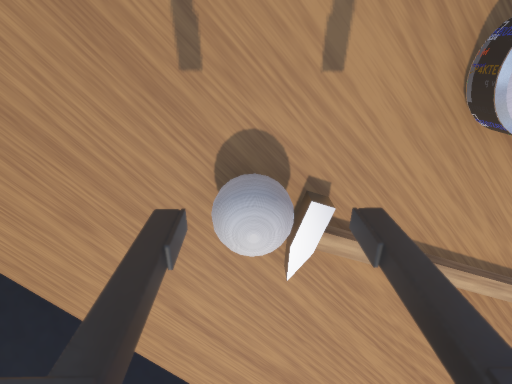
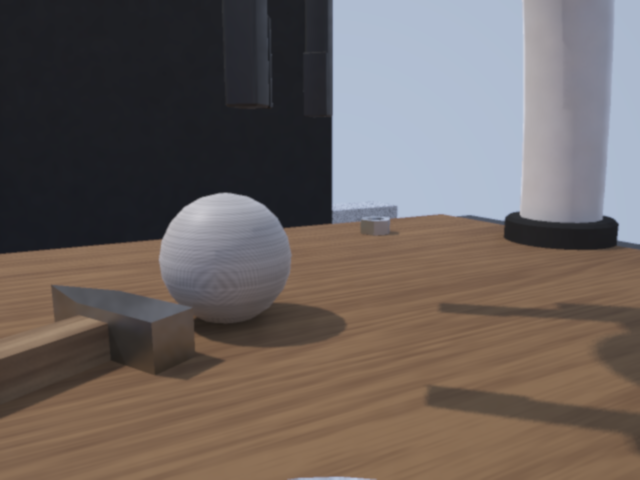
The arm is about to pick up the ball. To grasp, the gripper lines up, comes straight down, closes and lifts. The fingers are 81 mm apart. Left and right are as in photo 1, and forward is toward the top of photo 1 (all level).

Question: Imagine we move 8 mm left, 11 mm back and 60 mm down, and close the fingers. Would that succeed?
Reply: No.
